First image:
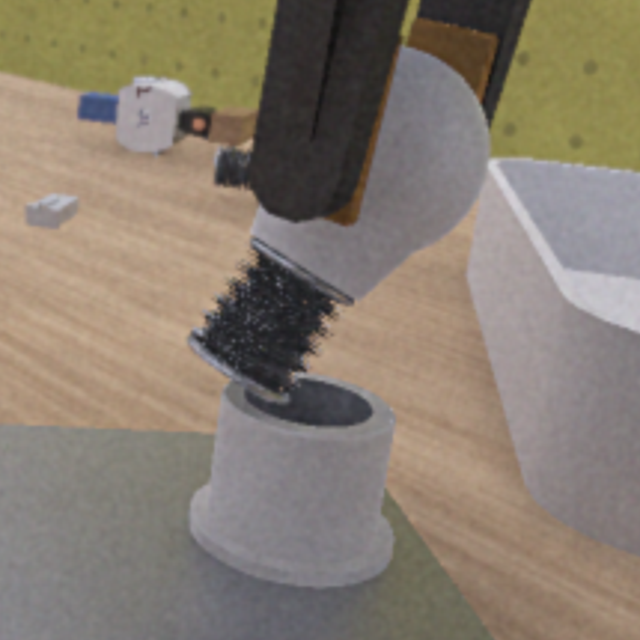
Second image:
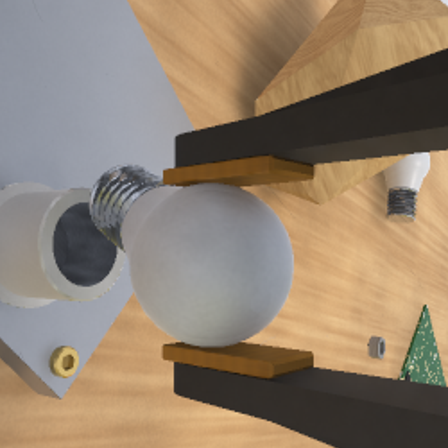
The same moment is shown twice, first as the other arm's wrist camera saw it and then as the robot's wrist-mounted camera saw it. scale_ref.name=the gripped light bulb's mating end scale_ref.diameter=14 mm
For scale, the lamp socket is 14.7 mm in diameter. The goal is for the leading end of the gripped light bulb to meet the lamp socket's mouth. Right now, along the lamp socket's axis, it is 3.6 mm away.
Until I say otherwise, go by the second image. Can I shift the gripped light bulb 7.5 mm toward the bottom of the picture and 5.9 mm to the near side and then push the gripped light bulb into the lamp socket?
Not yet. Swing the gripped light bulb's rear end 21° toward the top of the picture and 19° to the far side, pivoting on its leading end. Then make that move, and guide it straight in.
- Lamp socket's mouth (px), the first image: (308, 400)
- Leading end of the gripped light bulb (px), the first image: (235, 373)
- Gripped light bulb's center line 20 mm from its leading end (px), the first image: (334, 221)
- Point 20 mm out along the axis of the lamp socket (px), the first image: (332, 231)
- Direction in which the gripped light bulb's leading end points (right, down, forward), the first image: [-0.53, 0.84, 0.09]
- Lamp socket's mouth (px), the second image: (87, 244)
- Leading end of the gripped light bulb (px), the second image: (123, 200)
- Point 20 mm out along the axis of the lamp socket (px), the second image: (174, 243)
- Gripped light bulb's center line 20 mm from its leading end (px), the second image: (180, 241)
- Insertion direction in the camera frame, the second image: [-0.81, 0.00, 0.59]
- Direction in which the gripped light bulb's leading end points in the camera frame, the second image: [-0.55, -0.38, 0.74]
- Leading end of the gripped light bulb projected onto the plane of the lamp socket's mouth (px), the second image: (109, 201)
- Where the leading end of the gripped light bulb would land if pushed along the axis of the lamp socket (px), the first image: (231, 403)

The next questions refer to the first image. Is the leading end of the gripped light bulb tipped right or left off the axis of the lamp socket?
Left
